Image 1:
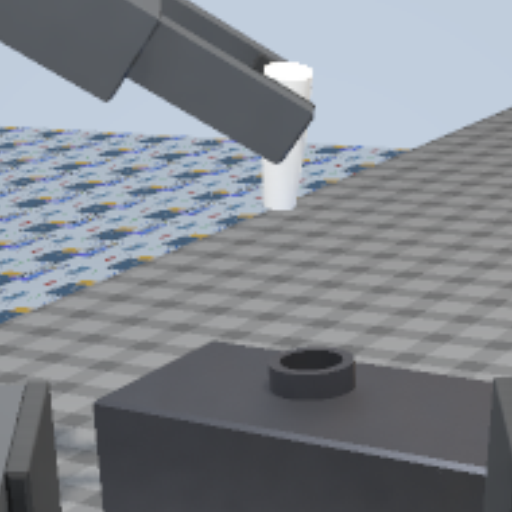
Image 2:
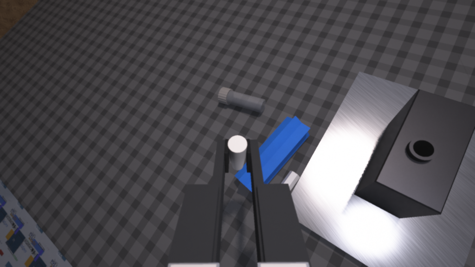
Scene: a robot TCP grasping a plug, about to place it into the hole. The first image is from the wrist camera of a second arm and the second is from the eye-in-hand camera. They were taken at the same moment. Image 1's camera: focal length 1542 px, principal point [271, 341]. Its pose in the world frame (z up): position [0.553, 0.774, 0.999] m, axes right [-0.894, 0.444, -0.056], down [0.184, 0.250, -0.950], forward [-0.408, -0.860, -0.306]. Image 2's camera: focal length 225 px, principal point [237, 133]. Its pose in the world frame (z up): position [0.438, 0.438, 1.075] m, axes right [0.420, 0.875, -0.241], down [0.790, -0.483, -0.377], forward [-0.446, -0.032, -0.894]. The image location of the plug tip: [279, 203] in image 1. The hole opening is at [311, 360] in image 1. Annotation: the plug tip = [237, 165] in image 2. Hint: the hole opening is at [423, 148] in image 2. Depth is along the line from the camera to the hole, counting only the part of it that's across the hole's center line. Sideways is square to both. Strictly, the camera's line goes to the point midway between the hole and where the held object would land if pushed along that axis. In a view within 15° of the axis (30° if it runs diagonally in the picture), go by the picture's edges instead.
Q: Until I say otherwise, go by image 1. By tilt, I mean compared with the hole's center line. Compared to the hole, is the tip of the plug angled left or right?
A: Left.

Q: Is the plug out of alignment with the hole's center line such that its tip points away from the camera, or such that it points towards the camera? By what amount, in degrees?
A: Away, 14°

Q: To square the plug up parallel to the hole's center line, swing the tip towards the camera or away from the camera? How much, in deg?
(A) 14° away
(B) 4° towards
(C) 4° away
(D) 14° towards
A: D

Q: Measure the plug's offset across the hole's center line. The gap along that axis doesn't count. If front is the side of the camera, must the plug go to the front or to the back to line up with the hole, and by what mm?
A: To the front, 125 mm.

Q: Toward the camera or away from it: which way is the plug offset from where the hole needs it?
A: Away

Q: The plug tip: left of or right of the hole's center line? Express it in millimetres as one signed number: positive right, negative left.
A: -5

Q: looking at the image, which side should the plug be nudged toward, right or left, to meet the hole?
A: right
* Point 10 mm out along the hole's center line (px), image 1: [308, 307]
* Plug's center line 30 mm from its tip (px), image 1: [286, 95]
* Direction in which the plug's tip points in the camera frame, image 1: [-0.06, 0.85, 0.52]
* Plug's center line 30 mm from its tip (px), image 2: [237, 148]
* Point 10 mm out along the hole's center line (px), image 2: [431, 143]
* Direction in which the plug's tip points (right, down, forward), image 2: [0.00, 0.49, 0.87]
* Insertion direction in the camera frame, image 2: [0.24, 0.38, 0.89]
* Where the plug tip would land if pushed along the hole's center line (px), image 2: [238, 165]
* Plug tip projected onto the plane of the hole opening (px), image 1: [279, 208]

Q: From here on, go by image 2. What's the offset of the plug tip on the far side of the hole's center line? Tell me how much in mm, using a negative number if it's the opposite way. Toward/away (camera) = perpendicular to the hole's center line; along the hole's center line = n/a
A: -57

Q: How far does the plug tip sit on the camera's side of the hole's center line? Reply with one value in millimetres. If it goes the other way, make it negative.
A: 57
